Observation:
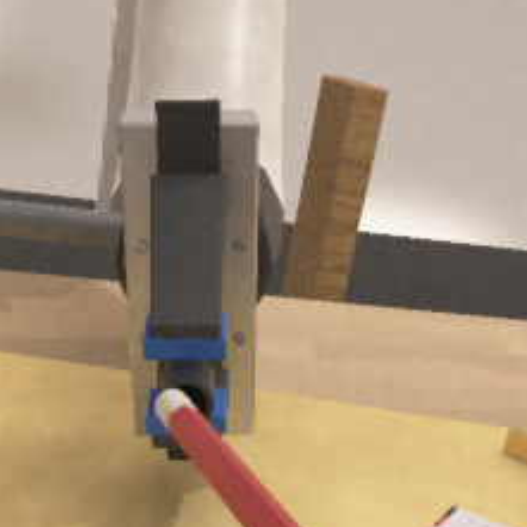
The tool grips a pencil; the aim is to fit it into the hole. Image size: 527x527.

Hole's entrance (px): (185, 405)
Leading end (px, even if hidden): (169, 403)
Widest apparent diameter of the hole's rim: 45 px
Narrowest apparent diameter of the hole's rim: 42 px
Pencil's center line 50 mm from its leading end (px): (241, 491)
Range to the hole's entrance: 24.4 cm
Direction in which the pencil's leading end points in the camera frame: [-0.34, -0.41, 0.85]
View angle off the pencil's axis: 27°
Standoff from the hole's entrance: 12.7 mm
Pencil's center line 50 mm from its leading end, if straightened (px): (158, 494)
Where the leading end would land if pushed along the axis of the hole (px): (171, 386)
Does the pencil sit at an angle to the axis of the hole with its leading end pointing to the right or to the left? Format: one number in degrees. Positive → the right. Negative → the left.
-19
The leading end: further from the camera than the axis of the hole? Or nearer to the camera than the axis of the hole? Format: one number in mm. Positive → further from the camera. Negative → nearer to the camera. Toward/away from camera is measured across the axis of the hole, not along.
-5.0
